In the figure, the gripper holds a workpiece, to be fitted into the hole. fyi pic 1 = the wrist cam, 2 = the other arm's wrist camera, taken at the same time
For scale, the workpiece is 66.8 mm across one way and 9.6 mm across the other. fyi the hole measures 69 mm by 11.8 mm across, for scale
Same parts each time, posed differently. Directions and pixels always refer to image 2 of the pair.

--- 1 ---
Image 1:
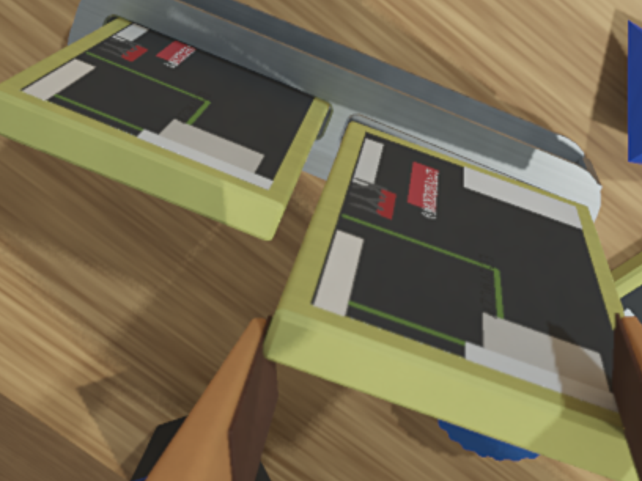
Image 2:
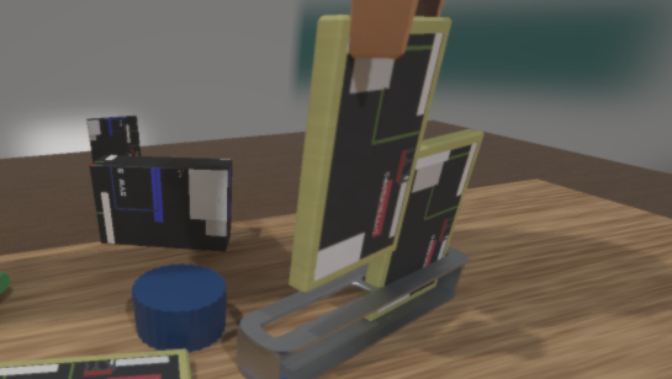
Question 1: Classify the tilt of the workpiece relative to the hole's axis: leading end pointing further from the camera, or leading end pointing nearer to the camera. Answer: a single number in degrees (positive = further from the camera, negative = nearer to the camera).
-1
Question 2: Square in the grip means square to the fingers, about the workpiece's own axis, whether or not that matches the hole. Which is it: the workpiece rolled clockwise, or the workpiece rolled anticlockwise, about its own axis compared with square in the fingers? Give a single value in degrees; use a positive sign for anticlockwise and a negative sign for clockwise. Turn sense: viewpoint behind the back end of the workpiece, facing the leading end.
-21
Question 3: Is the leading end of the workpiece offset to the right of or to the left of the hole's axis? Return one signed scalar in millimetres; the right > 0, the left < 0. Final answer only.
8.8
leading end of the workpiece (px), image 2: (345, 267)

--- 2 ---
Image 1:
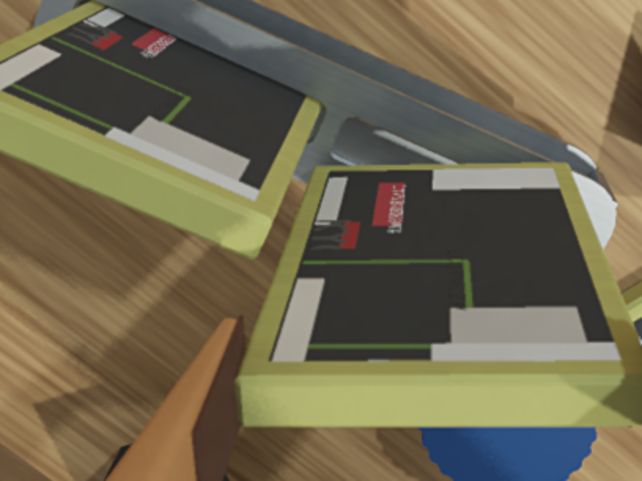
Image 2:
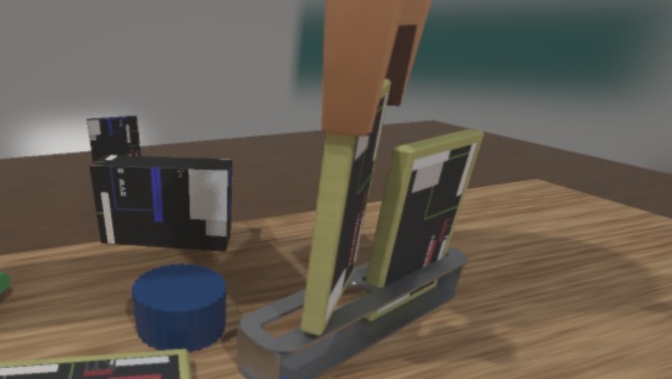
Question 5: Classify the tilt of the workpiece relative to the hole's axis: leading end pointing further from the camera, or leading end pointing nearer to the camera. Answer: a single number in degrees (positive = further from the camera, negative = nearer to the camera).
0
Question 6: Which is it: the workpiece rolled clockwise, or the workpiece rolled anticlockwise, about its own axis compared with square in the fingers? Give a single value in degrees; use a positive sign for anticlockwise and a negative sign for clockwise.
0
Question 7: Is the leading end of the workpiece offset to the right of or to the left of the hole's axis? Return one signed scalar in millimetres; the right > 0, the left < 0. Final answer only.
4.2
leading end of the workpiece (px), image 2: (329, 298)

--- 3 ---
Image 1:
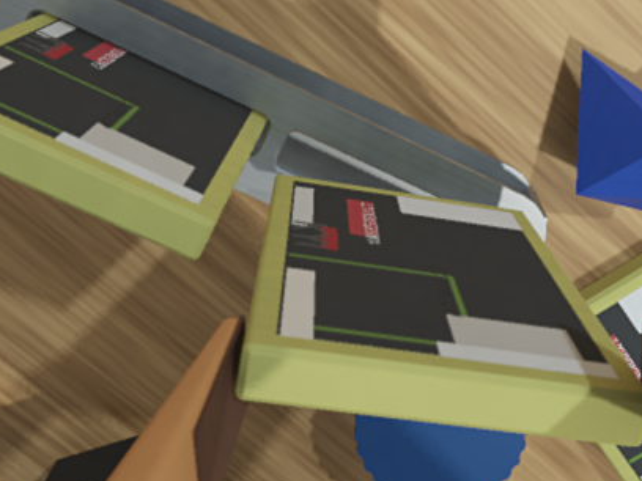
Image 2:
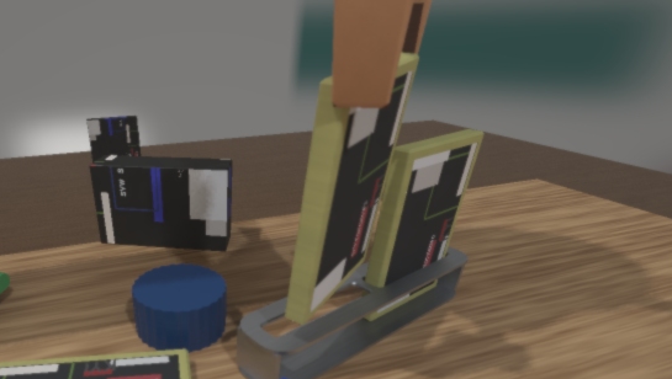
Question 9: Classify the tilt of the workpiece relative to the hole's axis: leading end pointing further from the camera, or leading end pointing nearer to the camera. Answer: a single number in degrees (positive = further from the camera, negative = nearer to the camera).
5
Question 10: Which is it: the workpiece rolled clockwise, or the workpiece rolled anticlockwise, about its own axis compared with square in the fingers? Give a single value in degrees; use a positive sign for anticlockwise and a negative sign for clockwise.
-12
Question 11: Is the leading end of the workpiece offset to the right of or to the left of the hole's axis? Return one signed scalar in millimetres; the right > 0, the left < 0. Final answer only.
2.4
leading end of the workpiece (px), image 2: (327, 287)
